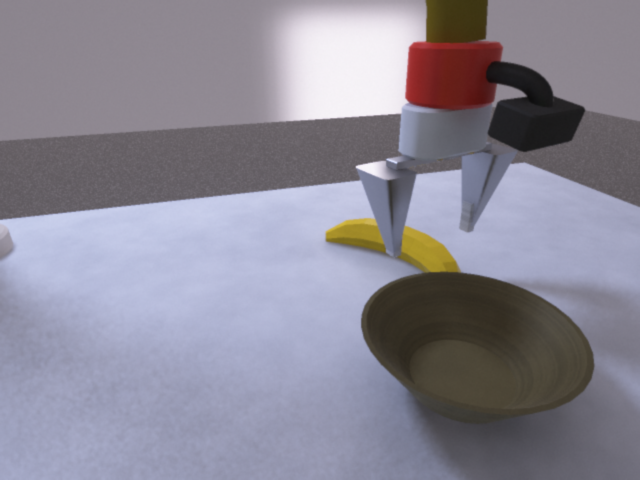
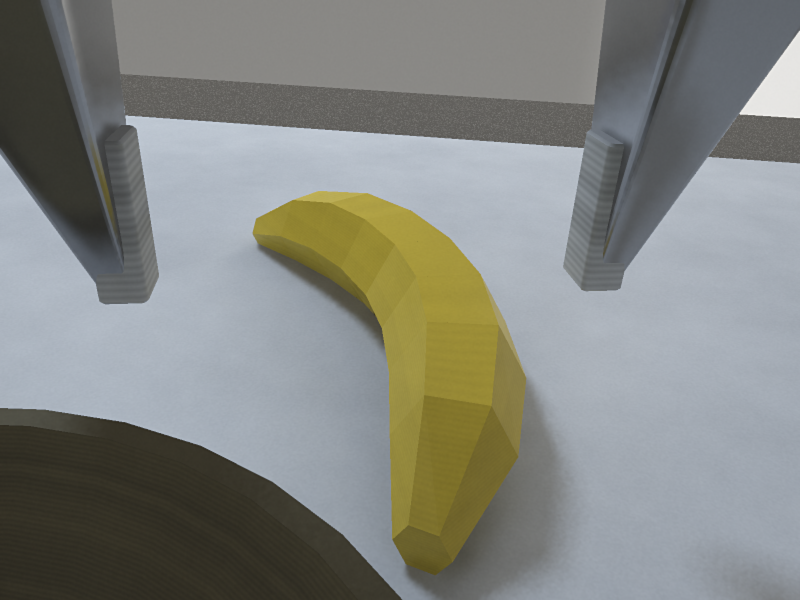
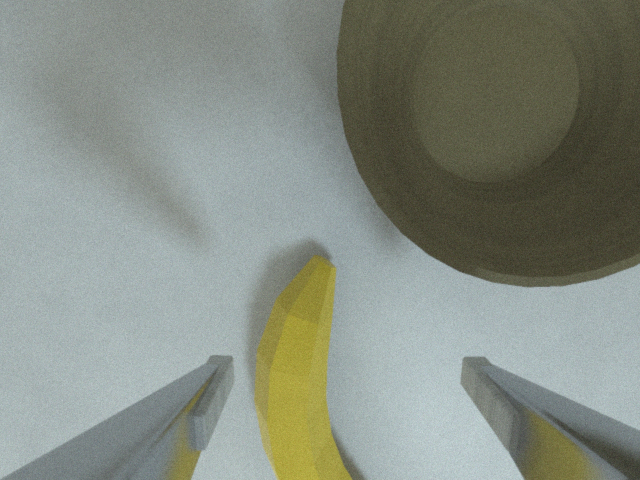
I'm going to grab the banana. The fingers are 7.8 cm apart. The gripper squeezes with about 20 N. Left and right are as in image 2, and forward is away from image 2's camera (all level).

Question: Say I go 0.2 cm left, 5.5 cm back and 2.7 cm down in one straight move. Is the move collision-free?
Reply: No.
